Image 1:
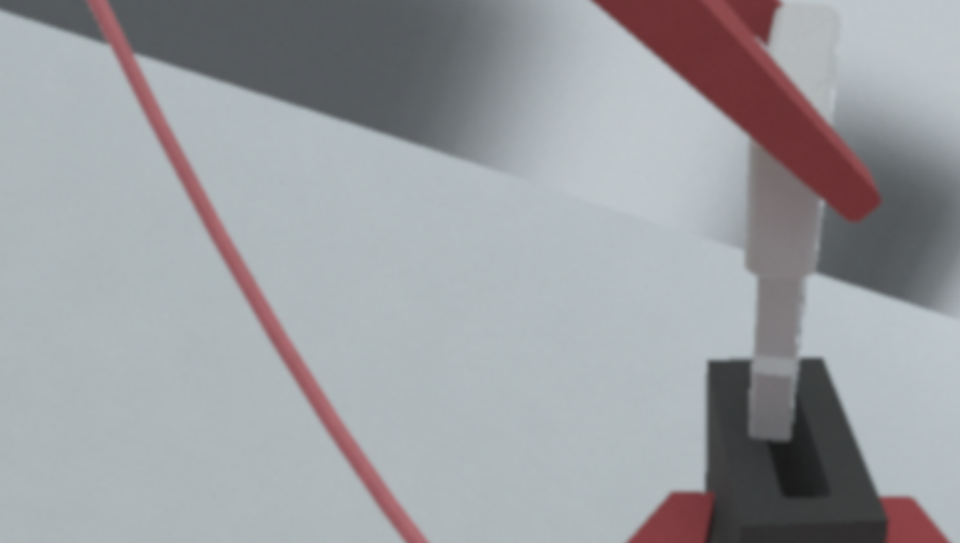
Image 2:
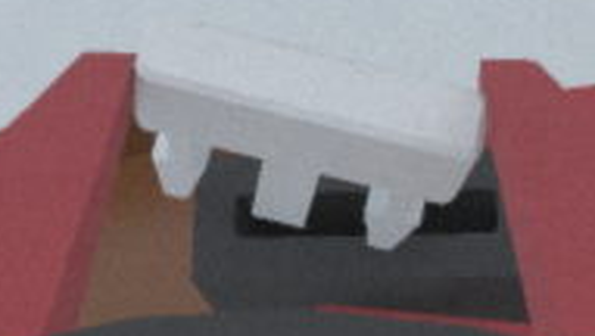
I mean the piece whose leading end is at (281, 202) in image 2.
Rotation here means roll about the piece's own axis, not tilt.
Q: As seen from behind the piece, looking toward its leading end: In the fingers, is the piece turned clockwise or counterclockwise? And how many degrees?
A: Clockwise, 12°

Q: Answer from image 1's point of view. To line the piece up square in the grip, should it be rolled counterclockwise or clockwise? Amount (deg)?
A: Counterclockwise, 12°

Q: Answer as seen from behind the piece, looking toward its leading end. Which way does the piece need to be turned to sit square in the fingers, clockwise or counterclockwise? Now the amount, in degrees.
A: Counterclockwise, 12°
